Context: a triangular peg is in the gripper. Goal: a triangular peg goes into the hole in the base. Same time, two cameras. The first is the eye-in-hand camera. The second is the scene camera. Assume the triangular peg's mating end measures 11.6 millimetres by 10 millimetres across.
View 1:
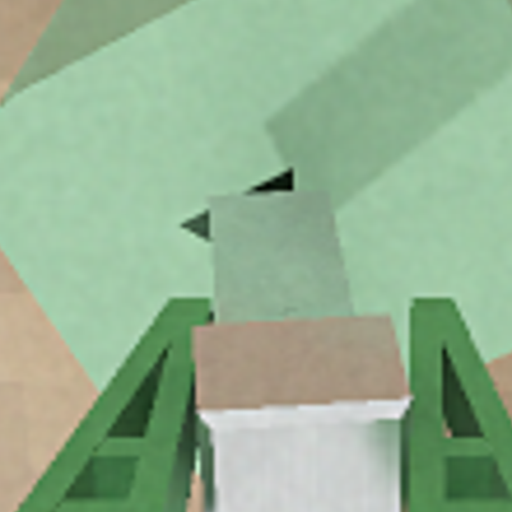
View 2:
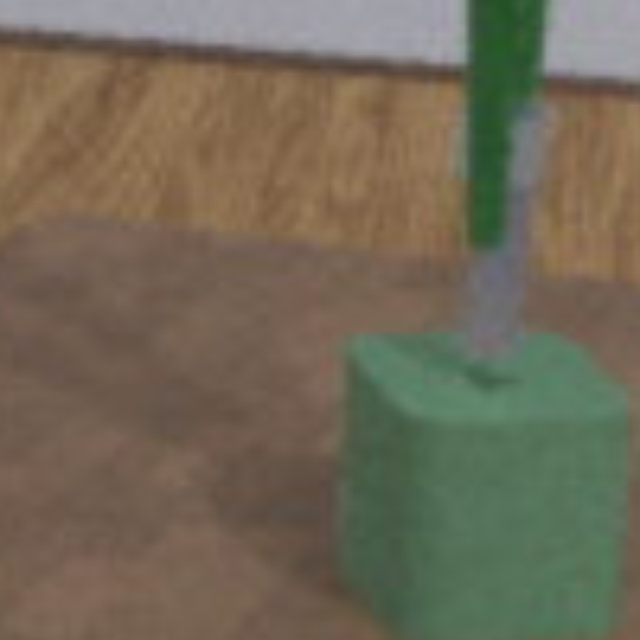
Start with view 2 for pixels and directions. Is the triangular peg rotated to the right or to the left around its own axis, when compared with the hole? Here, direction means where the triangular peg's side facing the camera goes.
Left
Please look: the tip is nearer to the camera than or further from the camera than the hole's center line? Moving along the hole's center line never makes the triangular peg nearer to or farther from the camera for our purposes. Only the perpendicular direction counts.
Further
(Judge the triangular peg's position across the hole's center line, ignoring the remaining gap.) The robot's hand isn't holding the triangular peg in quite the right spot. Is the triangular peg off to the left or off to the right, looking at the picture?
It's off to the left.
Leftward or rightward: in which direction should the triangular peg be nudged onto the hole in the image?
Rightward
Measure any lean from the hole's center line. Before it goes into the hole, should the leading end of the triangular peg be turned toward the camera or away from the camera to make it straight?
away
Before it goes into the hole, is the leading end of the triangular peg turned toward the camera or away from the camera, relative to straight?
toward
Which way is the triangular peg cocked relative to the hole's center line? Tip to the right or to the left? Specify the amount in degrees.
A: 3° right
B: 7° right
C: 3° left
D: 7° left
C
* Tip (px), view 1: (269, 223)
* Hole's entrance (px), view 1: (254, 227)
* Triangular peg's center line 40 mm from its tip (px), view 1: (300, 443)
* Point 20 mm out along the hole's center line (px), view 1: (235, 316)
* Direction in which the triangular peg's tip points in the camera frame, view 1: [-0.13, -0.45, 0.88]
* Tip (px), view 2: (482, 353)
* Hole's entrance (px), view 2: (491, 381)
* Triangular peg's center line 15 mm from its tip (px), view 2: (490, 276)
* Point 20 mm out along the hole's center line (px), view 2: (496, 280)
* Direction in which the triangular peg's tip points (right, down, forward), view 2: [-0.14, 0.94, 0.31]
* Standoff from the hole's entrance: 5 mm
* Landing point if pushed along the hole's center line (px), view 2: (480, 377)
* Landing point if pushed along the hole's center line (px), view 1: (273, 204)
